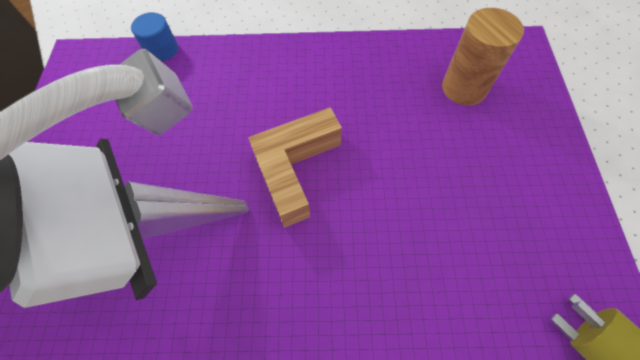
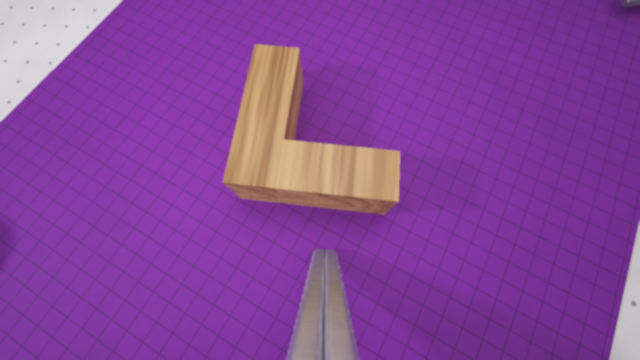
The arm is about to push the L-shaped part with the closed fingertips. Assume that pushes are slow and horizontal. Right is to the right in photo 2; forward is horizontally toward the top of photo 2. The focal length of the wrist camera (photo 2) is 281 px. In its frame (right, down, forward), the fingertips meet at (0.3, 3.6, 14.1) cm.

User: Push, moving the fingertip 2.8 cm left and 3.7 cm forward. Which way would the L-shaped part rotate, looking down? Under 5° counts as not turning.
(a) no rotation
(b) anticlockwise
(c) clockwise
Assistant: c
